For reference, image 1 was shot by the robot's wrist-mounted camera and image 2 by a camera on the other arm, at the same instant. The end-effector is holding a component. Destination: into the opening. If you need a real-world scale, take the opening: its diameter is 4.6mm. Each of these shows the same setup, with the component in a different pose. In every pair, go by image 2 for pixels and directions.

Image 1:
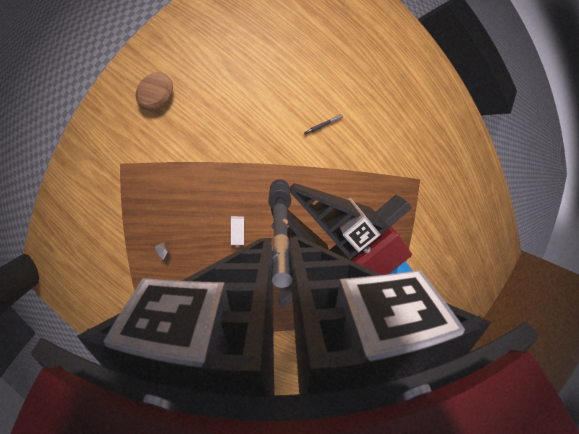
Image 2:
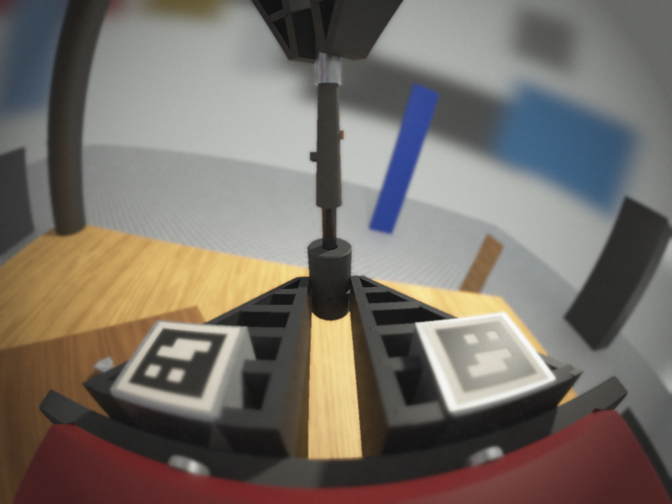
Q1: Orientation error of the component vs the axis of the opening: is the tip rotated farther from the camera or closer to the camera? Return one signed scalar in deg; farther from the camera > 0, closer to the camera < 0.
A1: 0
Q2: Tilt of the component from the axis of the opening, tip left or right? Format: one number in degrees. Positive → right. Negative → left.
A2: 0
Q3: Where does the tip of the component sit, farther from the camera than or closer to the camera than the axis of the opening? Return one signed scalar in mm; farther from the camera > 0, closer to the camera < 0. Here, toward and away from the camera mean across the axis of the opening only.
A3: 0.0
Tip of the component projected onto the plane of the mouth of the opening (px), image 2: (329, 246)

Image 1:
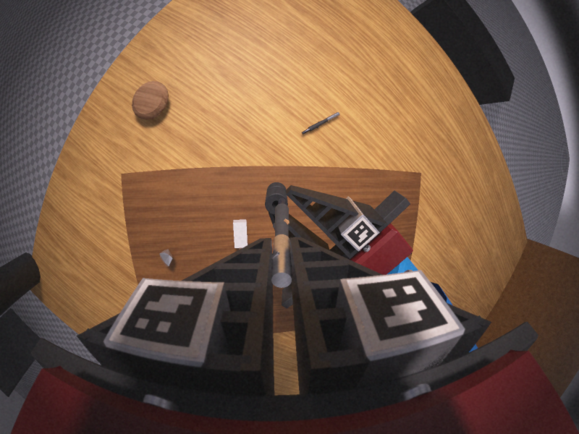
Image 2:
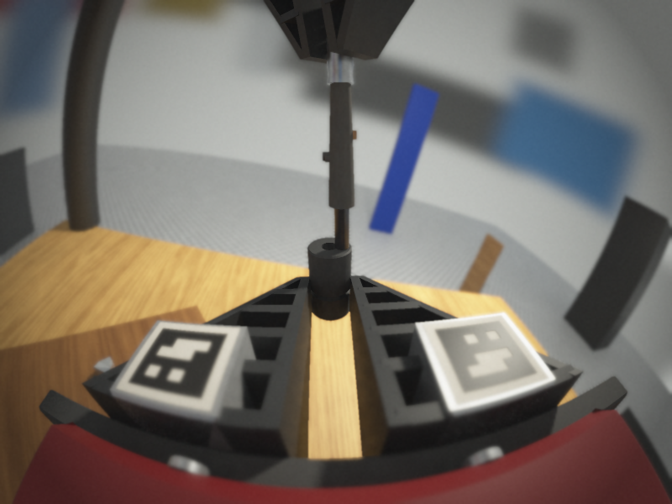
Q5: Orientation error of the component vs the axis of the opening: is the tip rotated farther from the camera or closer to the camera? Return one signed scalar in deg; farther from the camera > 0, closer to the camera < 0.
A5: -1
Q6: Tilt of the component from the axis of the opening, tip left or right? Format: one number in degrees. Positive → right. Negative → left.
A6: 1
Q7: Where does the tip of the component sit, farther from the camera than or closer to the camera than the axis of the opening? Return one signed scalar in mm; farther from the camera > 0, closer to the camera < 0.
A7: -0.8
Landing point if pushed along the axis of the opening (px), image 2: (342, 247)

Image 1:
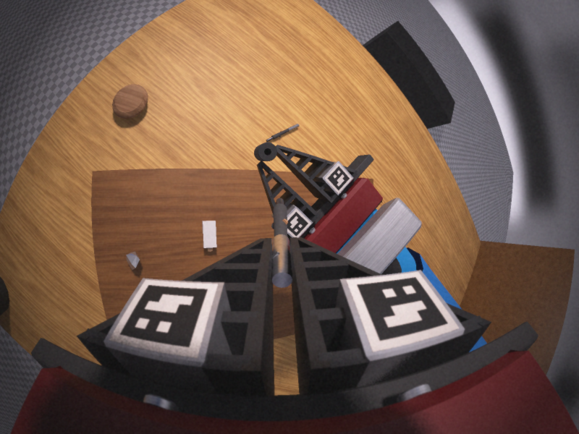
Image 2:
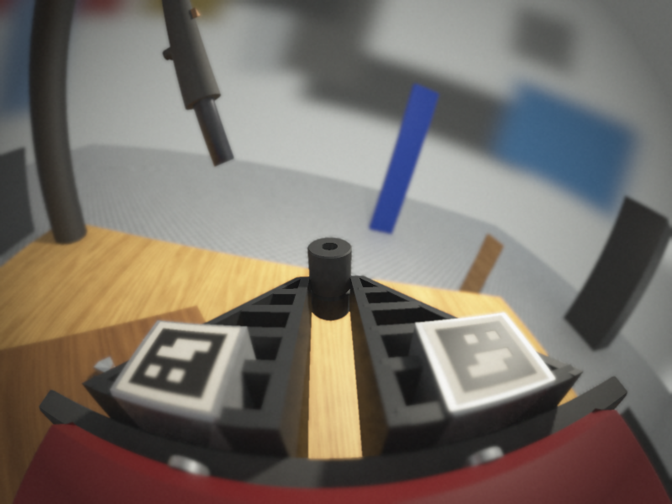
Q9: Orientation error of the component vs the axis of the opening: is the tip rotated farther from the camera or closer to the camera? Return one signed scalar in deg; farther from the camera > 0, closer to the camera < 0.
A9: -4
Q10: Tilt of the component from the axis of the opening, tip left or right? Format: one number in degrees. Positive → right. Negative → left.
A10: 16
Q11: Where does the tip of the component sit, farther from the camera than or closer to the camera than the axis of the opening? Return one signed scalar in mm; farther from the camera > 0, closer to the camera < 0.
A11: -17.3
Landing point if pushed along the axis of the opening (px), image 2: (246, 290)

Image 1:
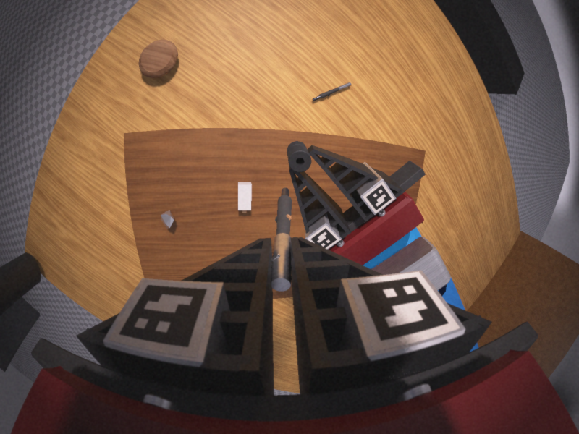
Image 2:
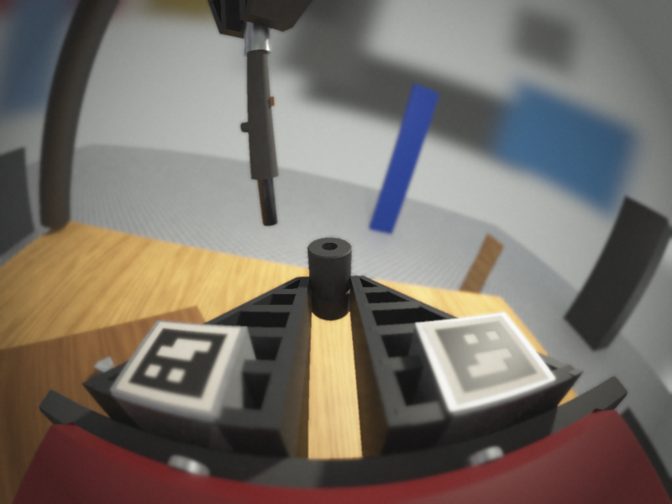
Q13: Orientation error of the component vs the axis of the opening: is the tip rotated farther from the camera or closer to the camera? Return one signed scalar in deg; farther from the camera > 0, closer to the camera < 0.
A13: -3
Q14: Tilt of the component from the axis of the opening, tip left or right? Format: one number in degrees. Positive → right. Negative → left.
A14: 1
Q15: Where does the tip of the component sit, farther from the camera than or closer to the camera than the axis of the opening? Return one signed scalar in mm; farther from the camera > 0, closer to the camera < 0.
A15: -2.2
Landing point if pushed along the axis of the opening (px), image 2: (273, 254)

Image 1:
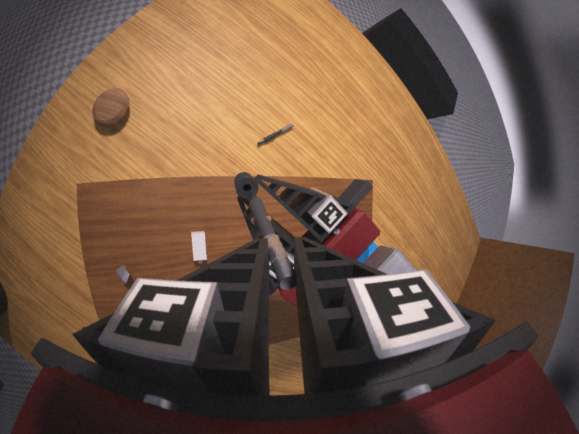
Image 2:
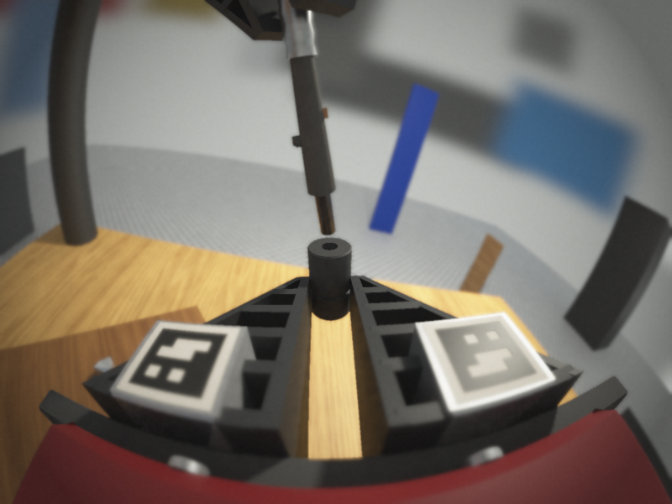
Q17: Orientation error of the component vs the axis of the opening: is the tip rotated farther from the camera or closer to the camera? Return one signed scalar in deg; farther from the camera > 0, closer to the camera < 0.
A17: 10
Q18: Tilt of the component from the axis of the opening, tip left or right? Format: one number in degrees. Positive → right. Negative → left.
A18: 7
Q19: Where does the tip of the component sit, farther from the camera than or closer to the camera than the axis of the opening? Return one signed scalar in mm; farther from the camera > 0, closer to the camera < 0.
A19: -2.8
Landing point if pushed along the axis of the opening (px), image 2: (328, 251)
